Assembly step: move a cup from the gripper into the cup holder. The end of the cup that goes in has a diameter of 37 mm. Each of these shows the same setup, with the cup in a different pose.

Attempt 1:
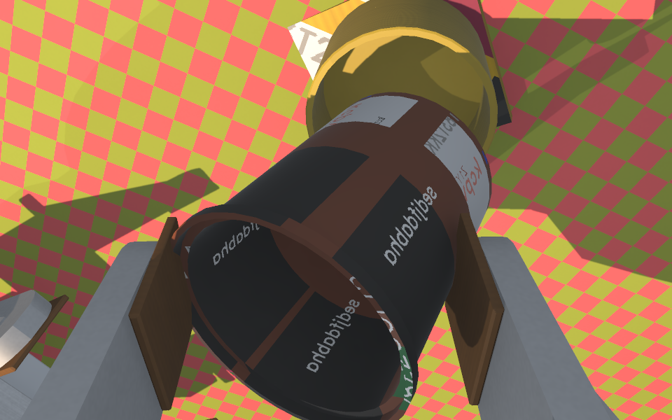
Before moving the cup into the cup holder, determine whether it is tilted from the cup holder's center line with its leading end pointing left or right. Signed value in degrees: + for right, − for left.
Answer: 21
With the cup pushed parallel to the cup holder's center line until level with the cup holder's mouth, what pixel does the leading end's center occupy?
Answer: [406, 124]

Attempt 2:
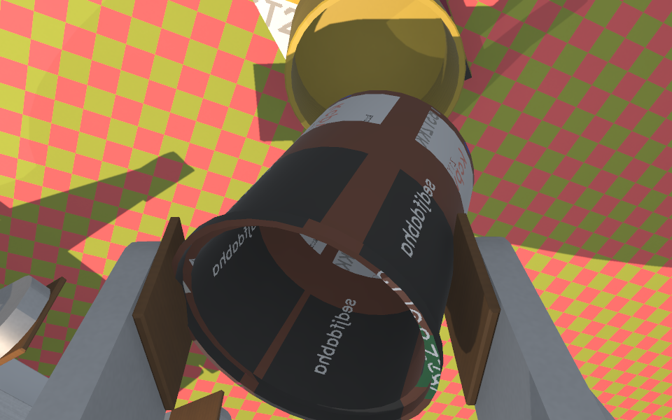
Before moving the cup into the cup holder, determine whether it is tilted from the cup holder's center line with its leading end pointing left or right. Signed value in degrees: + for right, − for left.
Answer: 21
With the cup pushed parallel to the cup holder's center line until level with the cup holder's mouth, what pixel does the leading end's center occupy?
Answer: [374, 103]

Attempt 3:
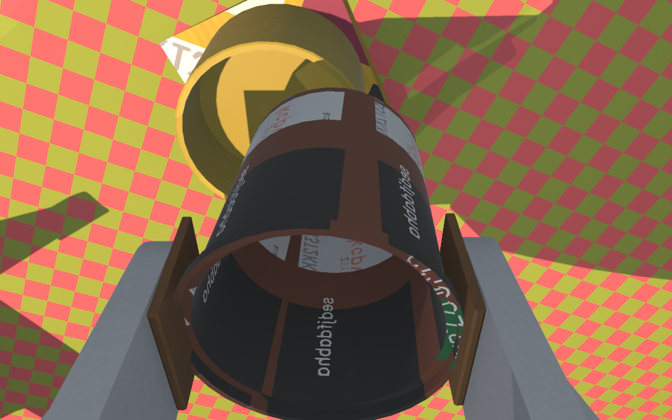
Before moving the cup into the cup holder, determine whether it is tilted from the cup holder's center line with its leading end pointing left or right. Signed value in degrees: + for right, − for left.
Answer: 2
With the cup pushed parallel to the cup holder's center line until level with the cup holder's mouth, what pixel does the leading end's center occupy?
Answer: [334, 132]

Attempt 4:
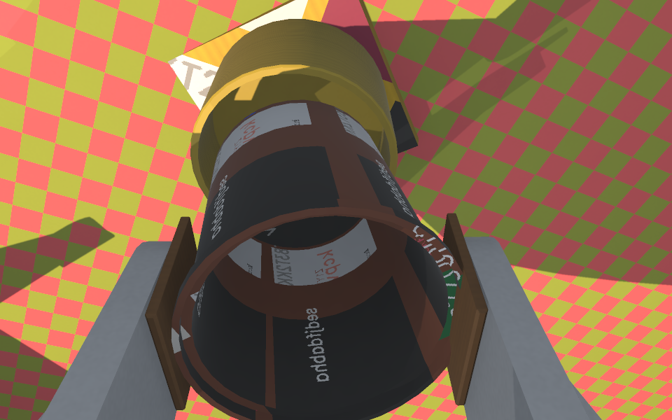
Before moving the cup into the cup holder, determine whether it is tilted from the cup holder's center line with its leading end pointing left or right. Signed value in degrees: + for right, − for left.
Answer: -6
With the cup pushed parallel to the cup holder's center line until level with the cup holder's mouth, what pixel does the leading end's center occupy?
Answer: [299, 168]

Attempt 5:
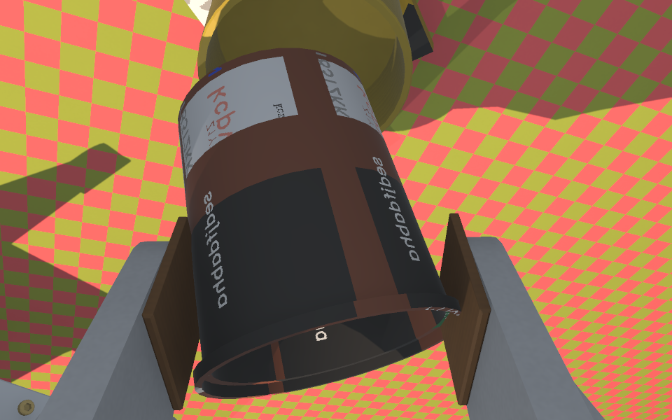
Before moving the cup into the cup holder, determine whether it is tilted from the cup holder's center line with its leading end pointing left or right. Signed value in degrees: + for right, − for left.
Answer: -14
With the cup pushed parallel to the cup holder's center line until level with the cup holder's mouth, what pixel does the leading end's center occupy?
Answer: [278, 74]

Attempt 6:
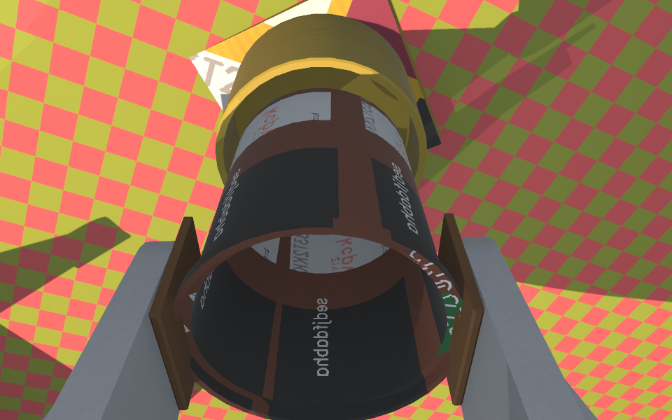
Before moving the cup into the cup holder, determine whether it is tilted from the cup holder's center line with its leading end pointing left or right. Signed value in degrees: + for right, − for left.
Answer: 0
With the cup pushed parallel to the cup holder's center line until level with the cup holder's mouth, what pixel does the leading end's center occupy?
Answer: [321, 161]

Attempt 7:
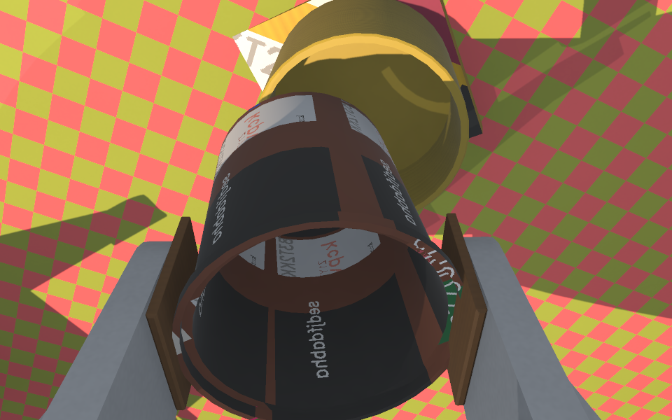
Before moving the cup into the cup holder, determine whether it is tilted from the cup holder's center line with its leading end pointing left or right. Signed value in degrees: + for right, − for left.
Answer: -10
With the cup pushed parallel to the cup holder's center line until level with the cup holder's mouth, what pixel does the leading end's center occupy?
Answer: [306, 160]

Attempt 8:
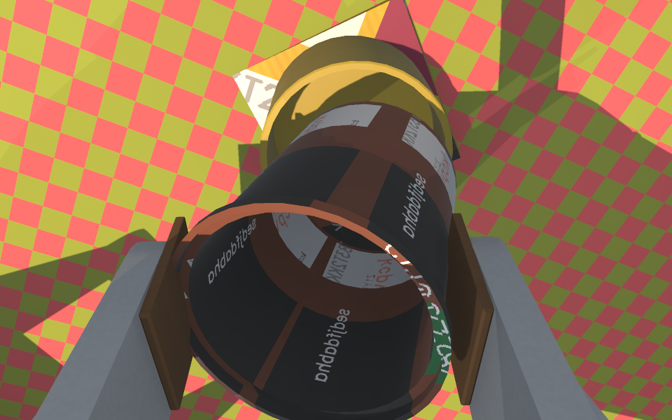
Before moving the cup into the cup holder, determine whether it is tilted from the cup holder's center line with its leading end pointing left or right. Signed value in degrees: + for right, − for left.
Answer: 16
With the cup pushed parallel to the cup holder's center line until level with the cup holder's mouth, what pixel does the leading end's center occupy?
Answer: [366, 158]
